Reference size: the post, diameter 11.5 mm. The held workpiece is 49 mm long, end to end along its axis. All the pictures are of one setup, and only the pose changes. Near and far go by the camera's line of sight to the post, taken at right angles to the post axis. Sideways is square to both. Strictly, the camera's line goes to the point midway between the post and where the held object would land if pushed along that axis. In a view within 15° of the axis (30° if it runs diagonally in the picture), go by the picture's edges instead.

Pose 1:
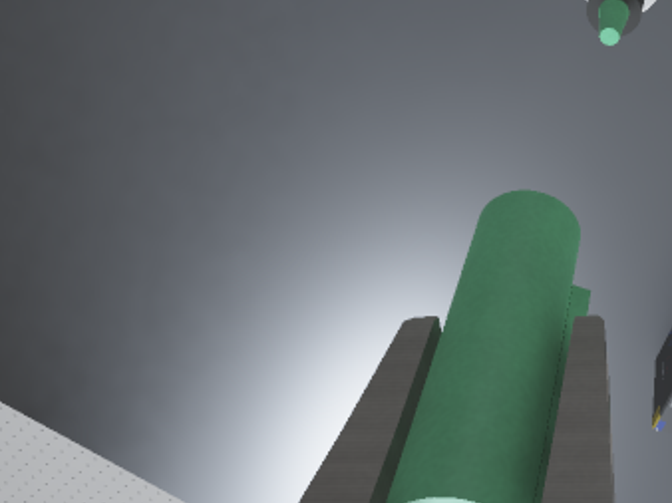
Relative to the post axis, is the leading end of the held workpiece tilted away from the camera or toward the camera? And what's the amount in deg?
toward, 1 degree

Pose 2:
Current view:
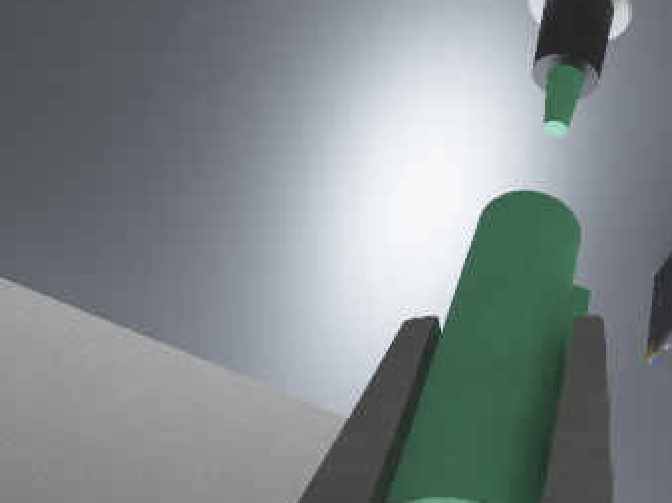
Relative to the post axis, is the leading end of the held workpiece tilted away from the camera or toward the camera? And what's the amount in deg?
away, 17 degrees

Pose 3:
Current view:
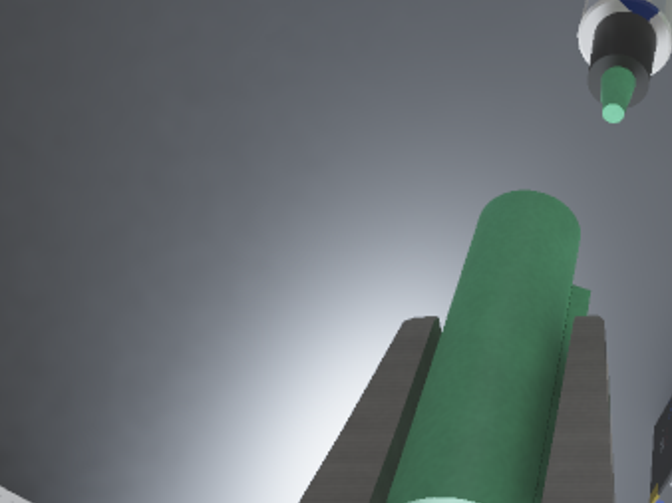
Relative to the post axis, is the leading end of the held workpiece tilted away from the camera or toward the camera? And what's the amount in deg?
toward, 1 degree

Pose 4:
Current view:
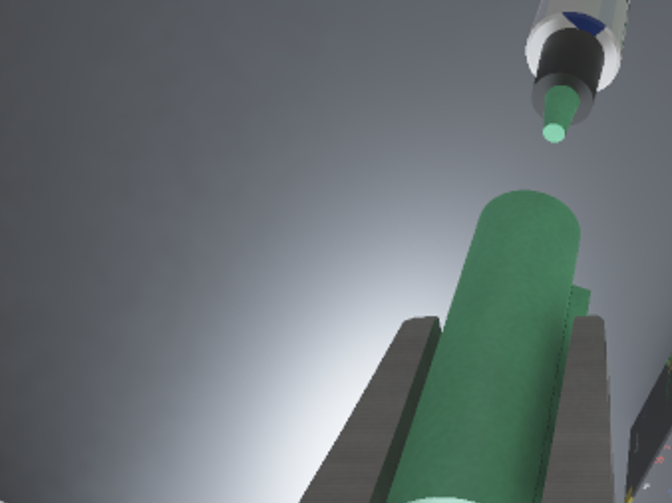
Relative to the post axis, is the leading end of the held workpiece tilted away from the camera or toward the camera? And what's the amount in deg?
0 degrees

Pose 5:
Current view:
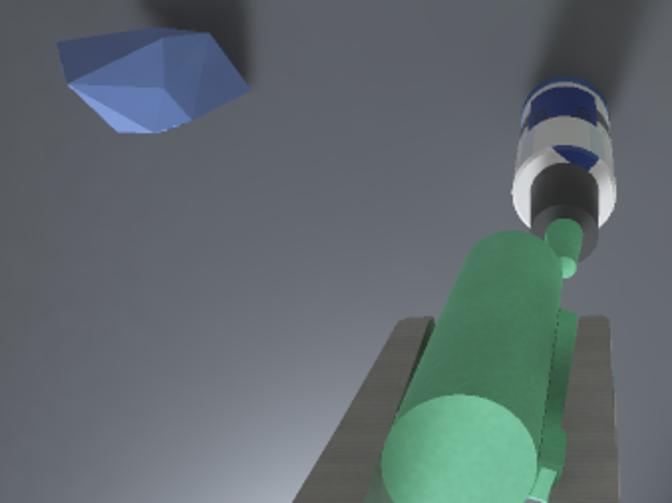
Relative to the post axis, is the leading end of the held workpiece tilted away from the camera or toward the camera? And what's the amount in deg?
away, 7 degrees

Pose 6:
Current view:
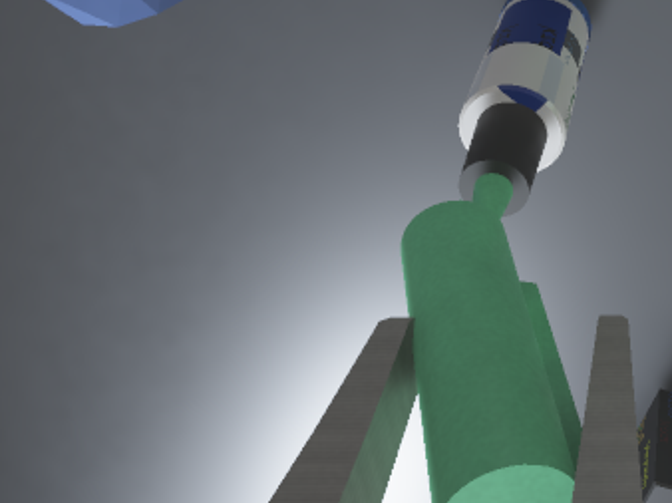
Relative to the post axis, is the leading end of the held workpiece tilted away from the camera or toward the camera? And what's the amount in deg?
away, 11 degrees

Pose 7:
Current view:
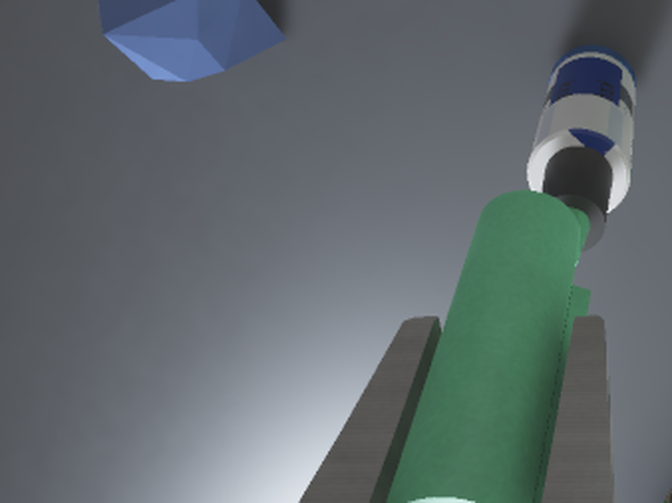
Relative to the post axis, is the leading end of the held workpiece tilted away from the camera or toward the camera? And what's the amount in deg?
toward, 7 degrees

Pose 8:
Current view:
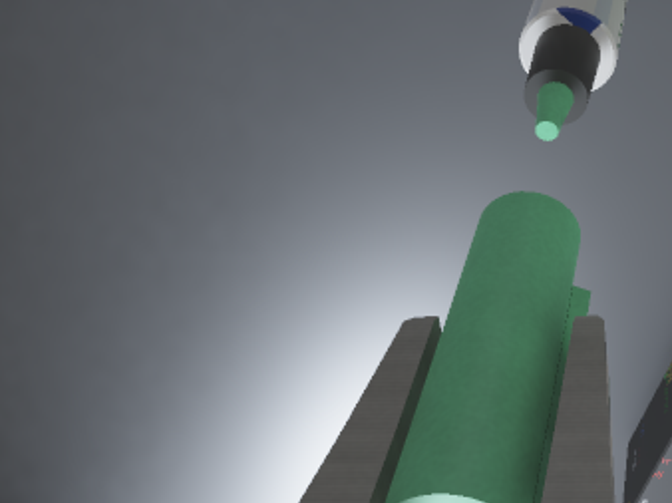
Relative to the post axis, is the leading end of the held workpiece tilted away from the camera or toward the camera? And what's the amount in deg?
0 degrees
